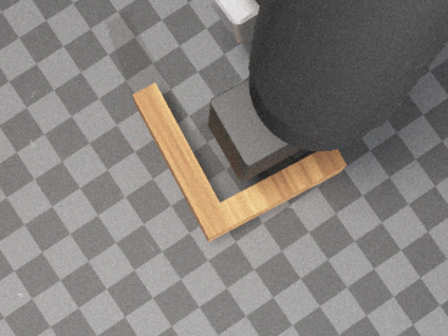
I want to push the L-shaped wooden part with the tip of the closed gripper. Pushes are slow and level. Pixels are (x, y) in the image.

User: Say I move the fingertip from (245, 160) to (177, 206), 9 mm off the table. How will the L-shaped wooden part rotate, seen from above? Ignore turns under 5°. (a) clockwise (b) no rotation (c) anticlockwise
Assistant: b
